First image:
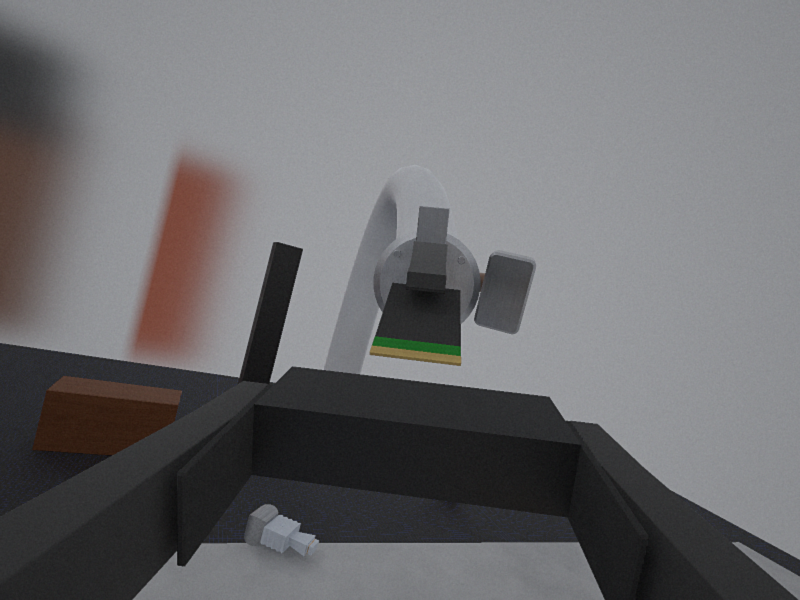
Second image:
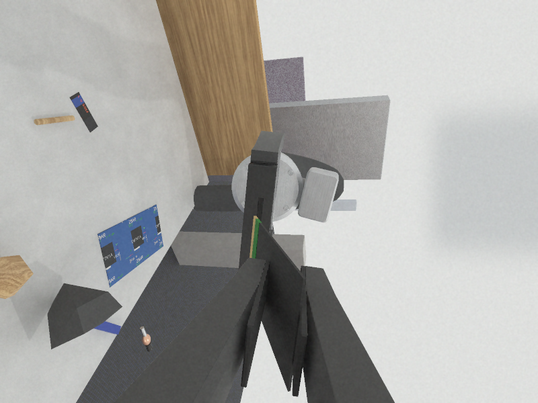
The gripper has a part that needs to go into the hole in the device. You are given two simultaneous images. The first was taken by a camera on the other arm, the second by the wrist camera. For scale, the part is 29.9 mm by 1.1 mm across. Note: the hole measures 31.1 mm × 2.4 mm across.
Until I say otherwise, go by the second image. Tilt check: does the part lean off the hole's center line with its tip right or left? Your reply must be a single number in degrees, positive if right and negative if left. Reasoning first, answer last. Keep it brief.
Tip at (251, 250)
50 mm back along its center line: (288, 321)
If it were straight, that would be at (231, 322)
The difference has a component of 55.1 px right
At about 3.93 px/mm, that's 55.1 / 3.93 = 14.0 mm
Its back end leans asin(14.0 / 50) = 16° that way, so its tip points left
So: -16
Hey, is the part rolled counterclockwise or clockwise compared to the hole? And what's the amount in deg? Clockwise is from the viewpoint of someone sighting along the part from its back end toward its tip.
0°
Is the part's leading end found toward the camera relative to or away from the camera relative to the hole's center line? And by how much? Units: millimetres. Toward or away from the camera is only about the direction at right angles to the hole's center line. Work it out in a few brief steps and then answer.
The second image: tip at (251, 250), hole at (257, 226)
The first image: tip at (414, 359), hole at (407, 405)
Let g be the gap along the axis, d the offset away from the second image's camera, and s the offset to the right in the second image
s ≈ 0.1 mm
In the second image it looks 10.4 mm out along the axis: 0.29 g + 0.96 d = 10.4
In the first image it looks 14.8 mm out along the axis: 0.4 g - 0.19 d + 0.9 s = 14.8
Solving: g = 36.7 mm, d = -0.2 mm
So: Toward, 0.2 mm
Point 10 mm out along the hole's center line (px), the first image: (409, 390)
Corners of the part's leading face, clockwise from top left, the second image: (253, 216), (256, 216), (249, 283), (246, 283)
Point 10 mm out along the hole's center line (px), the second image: (256, 232)
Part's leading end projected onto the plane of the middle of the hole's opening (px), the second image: (258, 226)
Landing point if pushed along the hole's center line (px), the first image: (408, 404)
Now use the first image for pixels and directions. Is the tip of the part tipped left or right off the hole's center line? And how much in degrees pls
0°
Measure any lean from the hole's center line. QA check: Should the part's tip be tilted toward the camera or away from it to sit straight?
The tip should be tilted 17° toward the camera.
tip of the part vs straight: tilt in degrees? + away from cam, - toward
+17°
